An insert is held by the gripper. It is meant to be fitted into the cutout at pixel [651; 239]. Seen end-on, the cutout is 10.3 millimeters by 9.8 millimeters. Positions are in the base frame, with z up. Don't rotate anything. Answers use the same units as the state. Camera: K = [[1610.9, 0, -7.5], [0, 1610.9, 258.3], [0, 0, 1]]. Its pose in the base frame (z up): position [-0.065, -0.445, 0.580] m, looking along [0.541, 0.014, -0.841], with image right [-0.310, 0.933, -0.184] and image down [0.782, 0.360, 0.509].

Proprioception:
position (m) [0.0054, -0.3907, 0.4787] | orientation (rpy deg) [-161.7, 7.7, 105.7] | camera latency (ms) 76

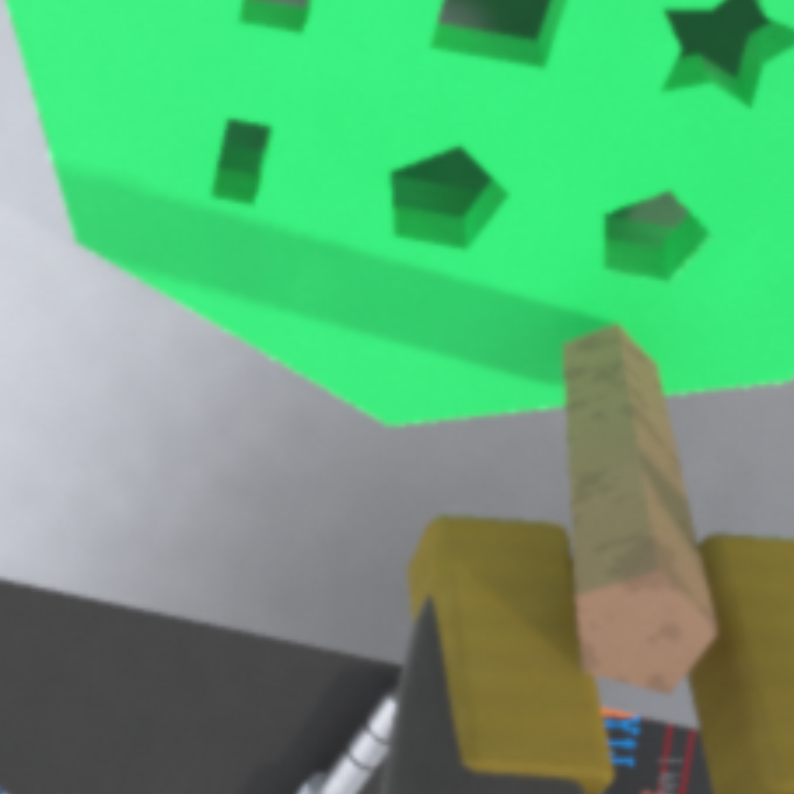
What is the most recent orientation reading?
[-161.7, 7.7, 105.7]

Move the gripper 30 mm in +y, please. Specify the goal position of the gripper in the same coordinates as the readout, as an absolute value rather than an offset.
[0.0054, -0.3607, 0.4787]
